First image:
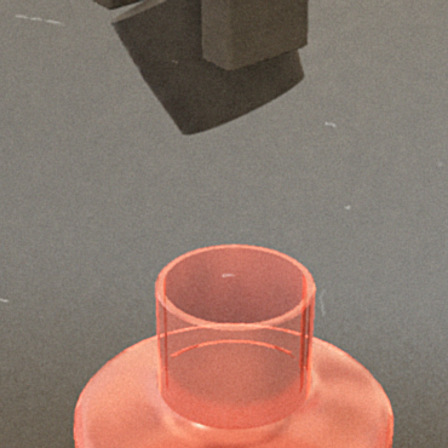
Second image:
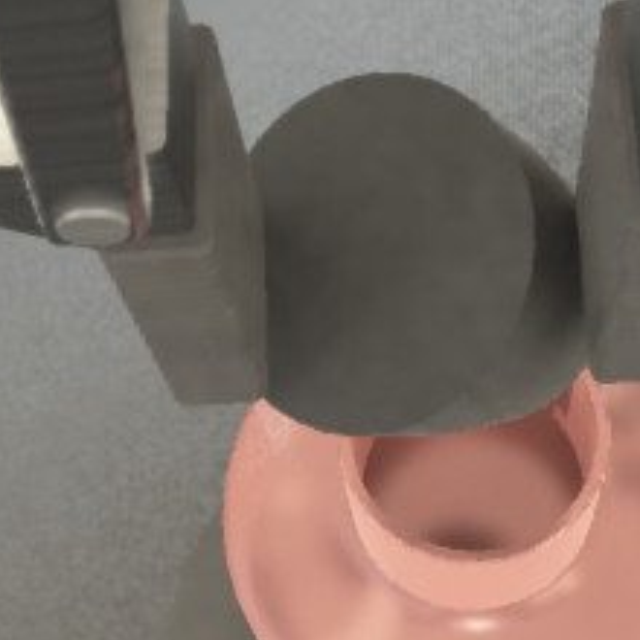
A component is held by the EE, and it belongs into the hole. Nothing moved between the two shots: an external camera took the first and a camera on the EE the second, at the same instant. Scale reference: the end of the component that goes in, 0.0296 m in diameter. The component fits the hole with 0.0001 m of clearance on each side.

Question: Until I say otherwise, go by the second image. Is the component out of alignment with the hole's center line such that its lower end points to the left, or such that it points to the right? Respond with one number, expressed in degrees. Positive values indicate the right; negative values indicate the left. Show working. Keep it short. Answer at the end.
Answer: Lower end at (488, 292)
20 mm back along its center line: (387, 258)
If it were straight, that would be at (491, 200)
The difference has a component of 102.5 px to the left
At about 11.65 px/mm, that's 102.5 / 11.65 = 8.8 mm
Its back end leans asin(8.8 / 20) = 26° that way, so its lower end points to the right
Answer: 26
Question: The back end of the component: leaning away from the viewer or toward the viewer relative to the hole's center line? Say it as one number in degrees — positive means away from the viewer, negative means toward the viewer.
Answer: -15
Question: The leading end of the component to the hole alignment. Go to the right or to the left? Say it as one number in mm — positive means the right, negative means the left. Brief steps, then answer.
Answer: Lower end at (488, 292), hole at (474, 430)
Gap along the axis ≈ 40.4 mm
Pushed straight in, it lands at (483, 425)
Its miss has a component of 8.7 px to the right
Scale that way ≈ 8.34 px/mm
Offset = 8.7 / 8.34 = 1.0 mm
Answer: -1.0
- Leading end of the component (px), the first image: (243, 103)
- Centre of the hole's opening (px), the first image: (235, 284)
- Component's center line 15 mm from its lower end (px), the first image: (208, 30)
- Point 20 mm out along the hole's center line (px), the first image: (236, 198)
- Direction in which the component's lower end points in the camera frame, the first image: [0.42, 0.85, 0.32]
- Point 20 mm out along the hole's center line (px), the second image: (475, 372)
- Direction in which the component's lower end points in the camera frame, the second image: [0.49, 0.05, 0.87]
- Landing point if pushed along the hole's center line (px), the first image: (241, 285)
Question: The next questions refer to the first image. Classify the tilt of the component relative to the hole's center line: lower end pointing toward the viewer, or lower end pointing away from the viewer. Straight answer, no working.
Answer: Toward
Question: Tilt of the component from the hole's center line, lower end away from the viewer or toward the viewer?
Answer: Toward
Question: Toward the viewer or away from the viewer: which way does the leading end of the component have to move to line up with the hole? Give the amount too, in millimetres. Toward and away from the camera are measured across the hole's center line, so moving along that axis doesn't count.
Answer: 0.5 mm away
